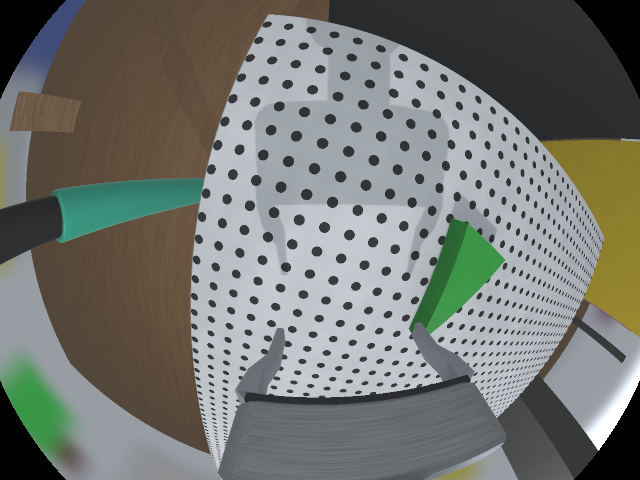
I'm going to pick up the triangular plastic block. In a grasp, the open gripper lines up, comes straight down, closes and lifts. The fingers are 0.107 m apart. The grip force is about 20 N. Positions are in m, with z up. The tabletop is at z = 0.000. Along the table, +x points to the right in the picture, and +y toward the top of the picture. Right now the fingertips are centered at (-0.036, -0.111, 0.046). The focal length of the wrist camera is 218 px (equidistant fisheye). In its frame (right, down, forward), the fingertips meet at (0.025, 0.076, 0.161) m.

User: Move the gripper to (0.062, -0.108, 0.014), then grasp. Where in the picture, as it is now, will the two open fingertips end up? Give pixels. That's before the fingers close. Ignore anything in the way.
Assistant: (393, 308) and (478, 297)

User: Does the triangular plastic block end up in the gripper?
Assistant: Yes
